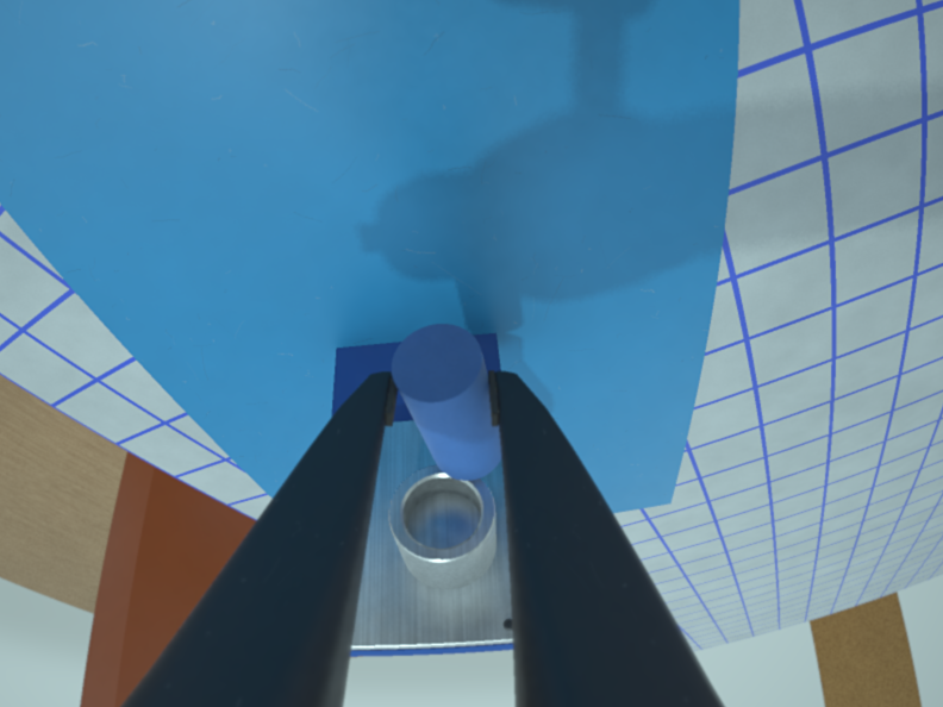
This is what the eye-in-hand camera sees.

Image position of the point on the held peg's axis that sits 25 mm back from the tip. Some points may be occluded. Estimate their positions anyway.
(455, 412)
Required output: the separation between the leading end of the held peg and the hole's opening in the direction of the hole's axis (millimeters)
1.7
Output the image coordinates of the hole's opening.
(441, 510)
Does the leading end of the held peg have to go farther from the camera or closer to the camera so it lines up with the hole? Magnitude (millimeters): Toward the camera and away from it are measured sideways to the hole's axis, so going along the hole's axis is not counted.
20.4 mm closer
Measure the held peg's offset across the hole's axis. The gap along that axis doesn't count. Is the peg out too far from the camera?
Yes
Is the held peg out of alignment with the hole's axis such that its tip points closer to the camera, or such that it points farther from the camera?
farther
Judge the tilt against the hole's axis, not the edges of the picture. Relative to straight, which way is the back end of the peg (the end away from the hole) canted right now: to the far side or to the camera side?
Camera side
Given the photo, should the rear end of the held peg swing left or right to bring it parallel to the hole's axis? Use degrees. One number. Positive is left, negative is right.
-6
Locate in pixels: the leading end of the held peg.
(468, 446)
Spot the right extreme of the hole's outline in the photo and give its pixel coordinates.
(480, 504)
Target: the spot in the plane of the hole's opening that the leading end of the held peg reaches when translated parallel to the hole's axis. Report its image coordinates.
(468, 449)
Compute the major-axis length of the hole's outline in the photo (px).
79
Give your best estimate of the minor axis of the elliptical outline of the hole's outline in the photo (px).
71
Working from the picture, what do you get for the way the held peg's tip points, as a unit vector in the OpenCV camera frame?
[0.26, 0.51, 0.82]
